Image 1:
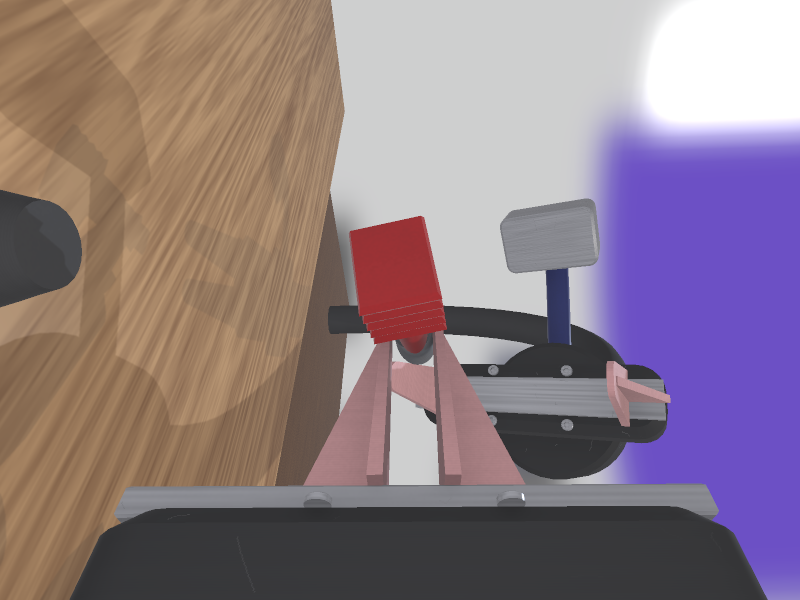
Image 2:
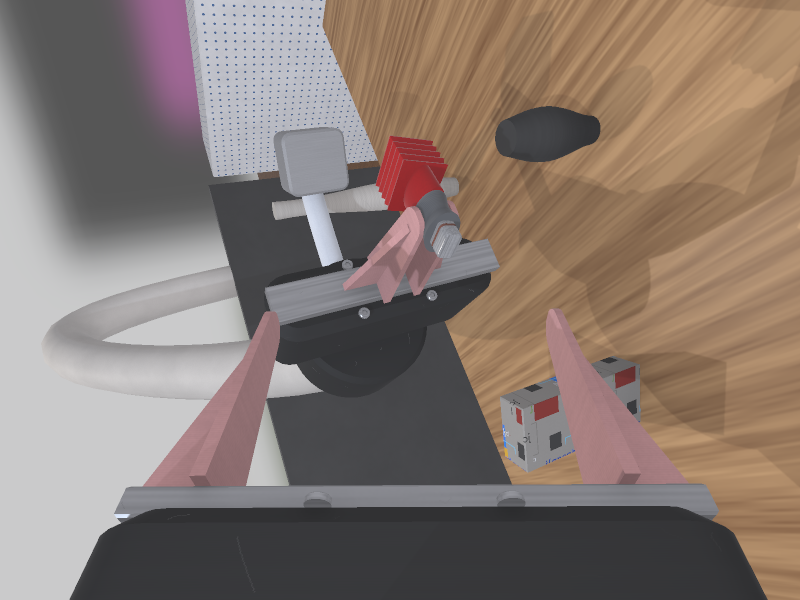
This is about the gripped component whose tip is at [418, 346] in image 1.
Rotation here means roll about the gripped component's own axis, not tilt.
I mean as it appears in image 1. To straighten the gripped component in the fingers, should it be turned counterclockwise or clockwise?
Clockwise
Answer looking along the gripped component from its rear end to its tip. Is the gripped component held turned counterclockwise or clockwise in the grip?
Counterclockwise
